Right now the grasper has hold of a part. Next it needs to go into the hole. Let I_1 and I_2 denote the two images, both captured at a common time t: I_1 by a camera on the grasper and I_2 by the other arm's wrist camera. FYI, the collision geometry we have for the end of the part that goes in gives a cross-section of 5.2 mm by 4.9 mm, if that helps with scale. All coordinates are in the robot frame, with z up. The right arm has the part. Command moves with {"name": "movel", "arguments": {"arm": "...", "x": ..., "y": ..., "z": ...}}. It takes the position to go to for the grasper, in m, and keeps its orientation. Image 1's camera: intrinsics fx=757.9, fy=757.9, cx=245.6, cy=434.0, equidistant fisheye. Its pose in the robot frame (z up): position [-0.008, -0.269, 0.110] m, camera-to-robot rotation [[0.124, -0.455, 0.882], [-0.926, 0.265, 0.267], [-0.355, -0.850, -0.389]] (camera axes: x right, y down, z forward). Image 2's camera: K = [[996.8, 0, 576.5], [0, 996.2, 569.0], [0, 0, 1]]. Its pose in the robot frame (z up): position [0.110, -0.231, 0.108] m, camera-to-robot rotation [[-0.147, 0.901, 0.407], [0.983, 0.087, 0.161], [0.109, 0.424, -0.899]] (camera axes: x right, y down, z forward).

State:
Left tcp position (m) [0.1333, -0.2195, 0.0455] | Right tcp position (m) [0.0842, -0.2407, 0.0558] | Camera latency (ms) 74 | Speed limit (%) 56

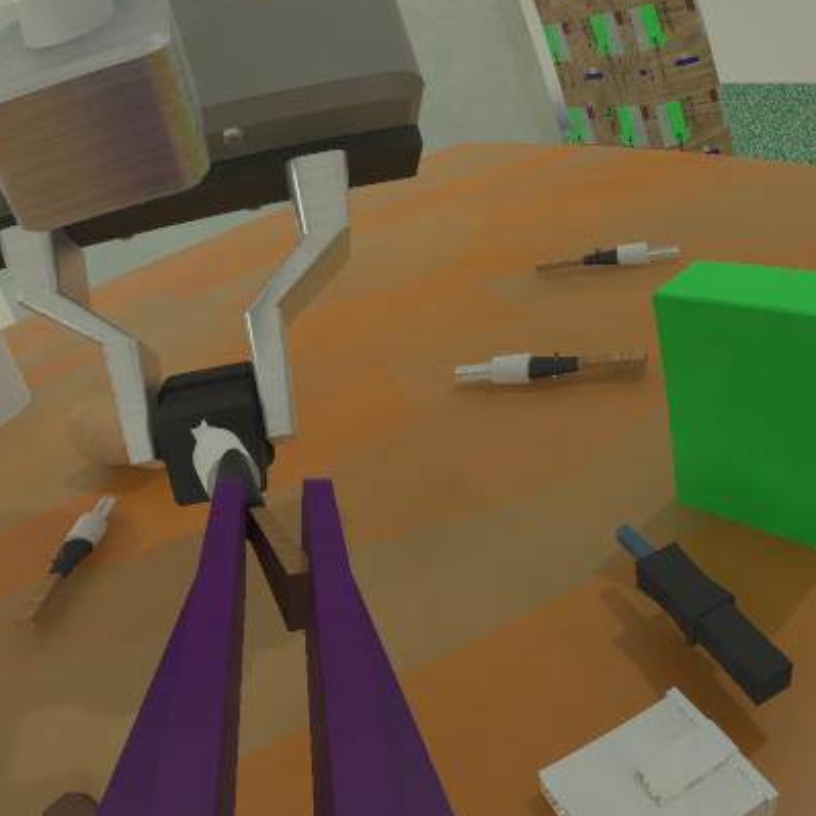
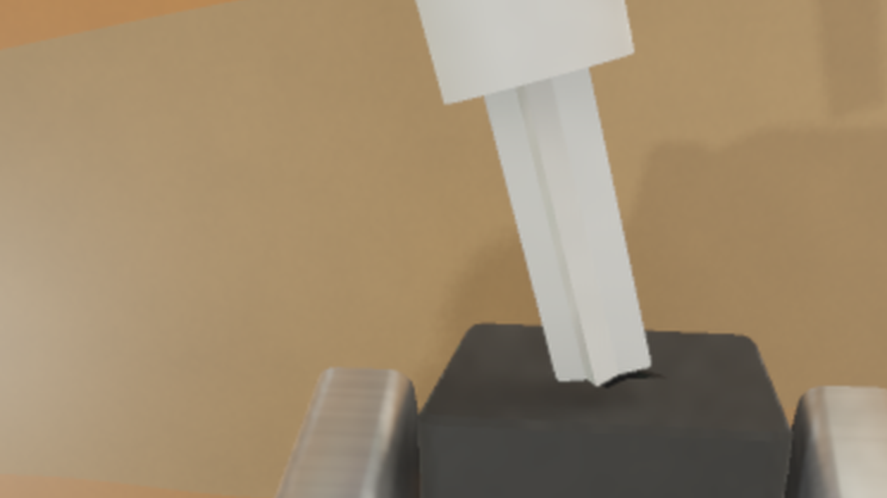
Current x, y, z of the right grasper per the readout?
[0.0842, -0.2407, 0.0558]
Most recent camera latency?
74 ms
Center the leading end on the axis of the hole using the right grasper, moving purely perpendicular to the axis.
{"name": "movel", "arguments": {"arm": "right", "x": 0.0838, "y": -0.2397, "z": 0.0497}}
